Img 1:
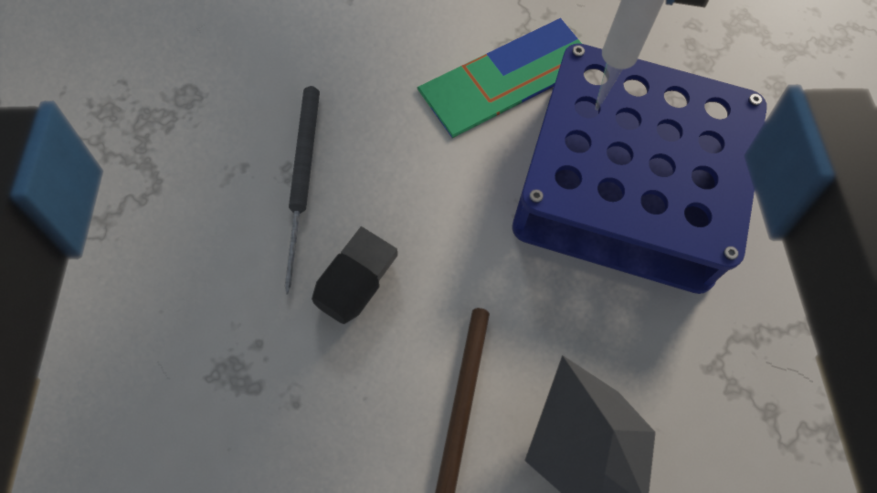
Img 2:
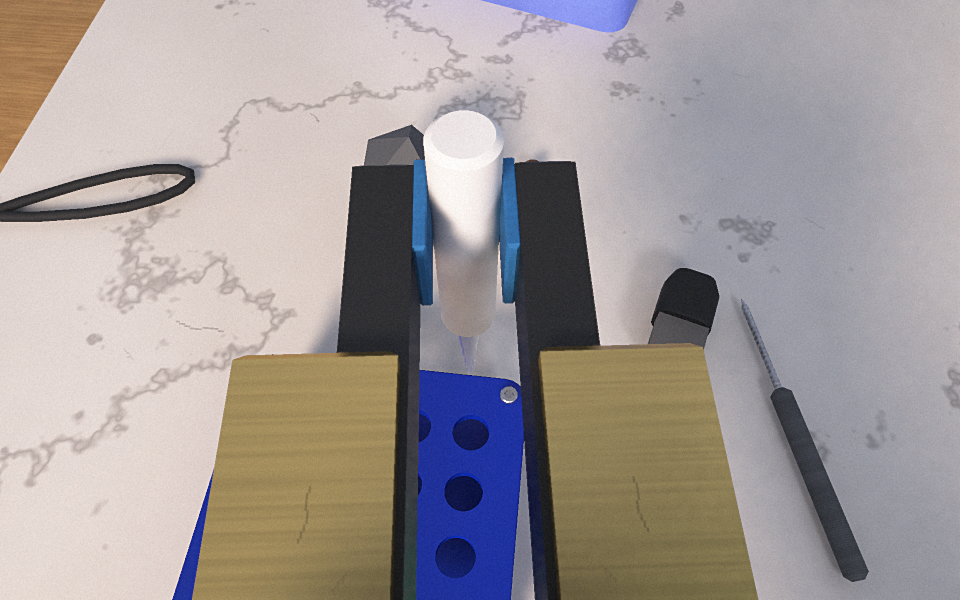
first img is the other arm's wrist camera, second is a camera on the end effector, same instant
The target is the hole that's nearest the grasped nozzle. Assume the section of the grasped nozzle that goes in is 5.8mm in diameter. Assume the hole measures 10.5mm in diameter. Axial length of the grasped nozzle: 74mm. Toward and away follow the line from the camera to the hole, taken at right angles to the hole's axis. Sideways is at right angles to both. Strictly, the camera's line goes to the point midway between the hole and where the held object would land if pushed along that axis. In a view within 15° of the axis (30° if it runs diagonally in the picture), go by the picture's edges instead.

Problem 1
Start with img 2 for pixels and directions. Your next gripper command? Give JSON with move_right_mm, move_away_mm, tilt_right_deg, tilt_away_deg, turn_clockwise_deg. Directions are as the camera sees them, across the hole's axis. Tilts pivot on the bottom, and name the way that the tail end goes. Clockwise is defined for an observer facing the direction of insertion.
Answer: {"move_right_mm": -0.1, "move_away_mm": 0.7, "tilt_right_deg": 0, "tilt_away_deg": 0, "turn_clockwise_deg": 0}
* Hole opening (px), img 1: (568, 177)
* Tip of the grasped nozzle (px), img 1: (596, 108)
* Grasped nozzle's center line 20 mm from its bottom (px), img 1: (613, 70)
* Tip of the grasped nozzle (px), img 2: (469, 370)
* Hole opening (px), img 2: (470, 432)
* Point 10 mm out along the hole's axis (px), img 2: (470, 420)
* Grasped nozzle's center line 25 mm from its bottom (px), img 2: (468, 318)
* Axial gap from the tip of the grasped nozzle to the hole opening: 44.7 mm
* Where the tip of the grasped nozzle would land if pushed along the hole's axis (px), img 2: (471, 434)
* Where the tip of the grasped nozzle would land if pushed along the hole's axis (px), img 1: (568, 175)
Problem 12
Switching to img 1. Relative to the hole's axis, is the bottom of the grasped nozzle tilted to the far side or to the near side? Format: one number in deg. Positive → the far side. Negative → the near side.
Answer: 0
